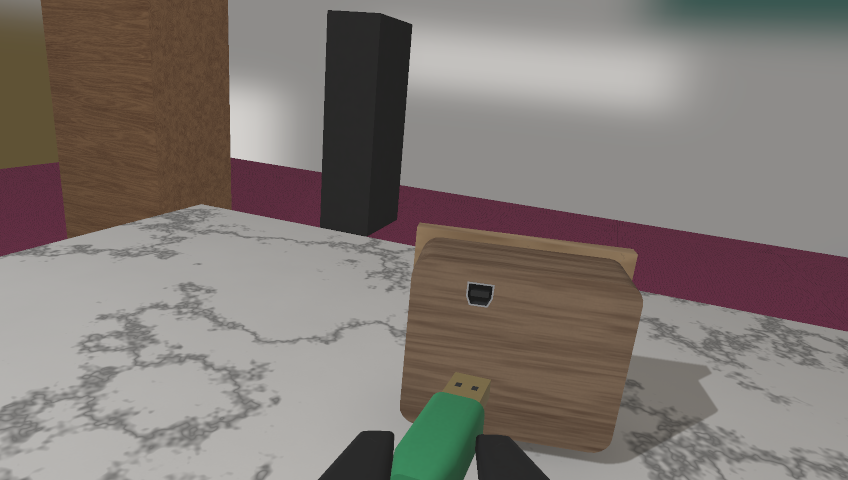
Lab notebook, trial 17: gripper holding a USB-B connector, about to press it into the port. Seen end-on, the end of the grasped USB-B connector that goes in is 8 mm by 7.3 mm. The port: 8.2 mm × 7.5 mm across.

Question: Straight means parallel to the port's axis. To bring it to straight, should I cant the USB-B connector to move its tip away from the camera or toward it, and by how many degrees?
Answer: Tip toward the camera, 5°

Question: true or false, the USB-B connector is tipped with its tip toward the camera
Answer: false

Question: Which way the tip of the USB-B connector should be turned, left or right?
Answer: It should be turned to the left.

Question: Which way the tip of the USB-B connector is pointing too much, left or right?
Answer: It points too much to the right.

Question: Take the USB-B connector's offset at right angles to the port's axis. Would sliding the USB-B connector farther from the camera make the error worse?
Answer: No

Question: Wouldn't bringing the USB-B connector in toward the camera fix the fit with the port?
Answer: No
